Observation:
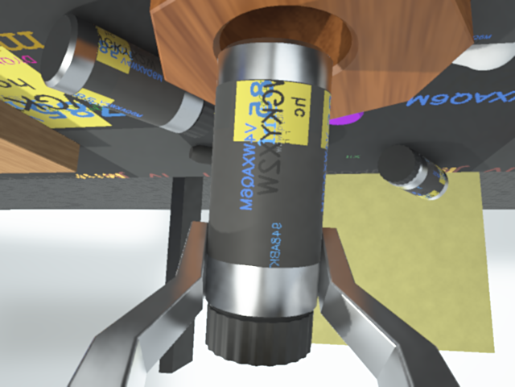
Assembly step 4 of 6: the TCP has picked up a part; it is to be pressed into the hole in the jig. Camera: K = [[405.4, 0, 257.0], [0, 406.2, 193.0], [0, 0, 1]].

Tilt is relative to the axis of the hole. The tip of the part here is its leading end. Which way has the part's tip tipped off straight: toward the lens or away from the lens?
Toward the lens, by 14°.
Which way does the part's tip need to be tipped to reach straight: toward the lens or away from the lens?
Away from the lens, by 14°.
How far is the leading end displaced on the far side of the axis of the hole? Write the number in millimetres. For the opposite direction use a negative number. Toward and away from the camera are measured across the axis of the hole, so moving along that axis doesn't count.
-7
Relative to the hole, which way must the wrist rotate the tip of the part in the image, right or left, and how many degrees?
Left, 3 degrees
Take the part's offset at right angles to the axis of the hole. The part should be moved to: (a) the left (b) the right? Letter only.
b
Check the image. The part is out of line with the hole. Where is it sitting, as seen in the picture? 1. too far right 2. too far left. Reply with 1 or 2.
2
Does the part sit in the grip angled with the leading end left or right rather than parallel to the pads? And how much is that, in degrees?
1° right
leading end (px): (275, 55)
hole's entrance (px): (284, 52)
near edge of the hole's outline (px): (286, 9)
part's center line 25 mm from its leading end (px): (270, 137)
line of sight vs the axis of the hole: 59°
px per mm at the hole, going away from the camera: 1.7
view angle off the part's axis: 73°
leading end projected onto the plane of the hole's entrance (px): (275, 40)
